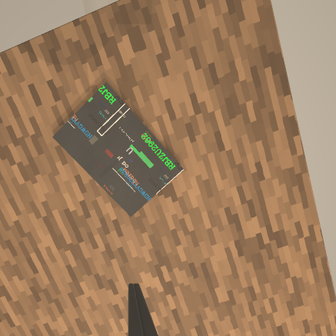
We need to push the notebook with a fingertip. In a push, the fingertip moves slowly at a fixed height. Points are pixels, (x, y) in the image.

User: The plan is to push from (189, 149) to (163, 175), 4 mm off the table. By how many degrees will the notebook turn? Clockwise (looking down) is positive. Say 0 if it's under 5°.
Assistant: 13
